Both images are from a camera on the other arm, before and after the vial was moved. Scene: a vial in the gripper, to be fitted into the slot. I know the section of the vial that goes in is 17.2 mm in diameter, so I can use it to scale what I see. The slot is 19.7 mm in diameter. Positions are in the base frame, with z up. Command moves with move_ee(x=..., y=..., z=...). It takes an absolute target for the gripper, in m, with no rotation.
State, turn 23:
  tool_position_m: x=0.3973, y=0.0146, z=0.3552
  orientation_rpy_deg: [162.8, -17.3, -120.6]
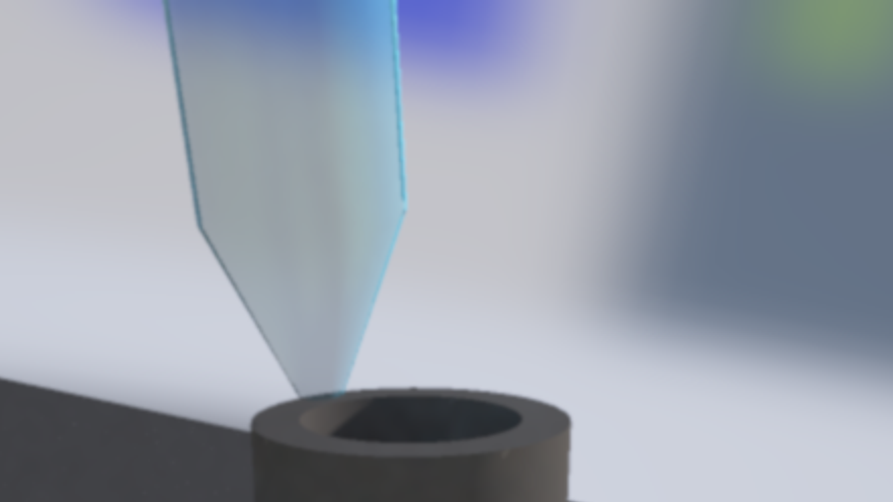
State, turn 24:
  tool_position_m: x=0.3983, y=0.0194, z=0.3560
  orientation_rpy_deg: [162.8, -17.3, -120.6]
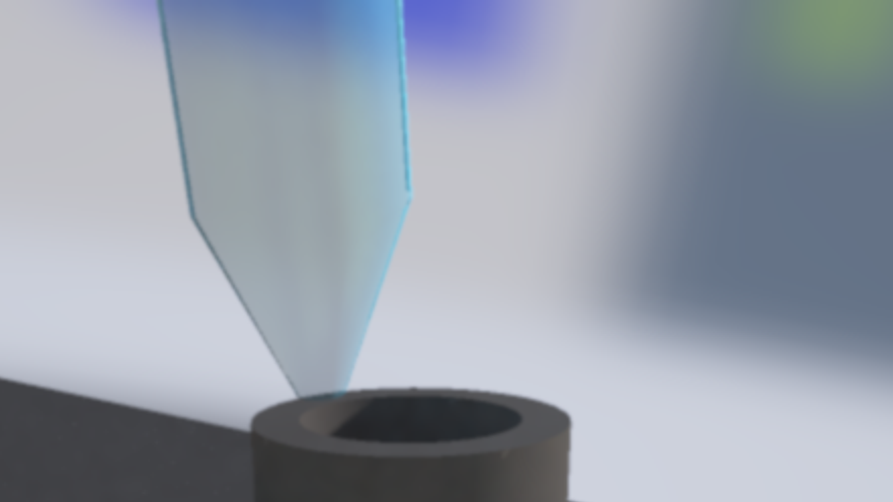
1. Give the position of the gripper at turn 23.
x=0.3973, y=0.0146, z=0.3552
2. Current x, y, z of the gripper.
x=0.3983, y=0.0194, z=0.3560
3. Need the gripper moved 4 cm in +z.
move_ee(x=0.3983, y=0.0194, z=0.3960)
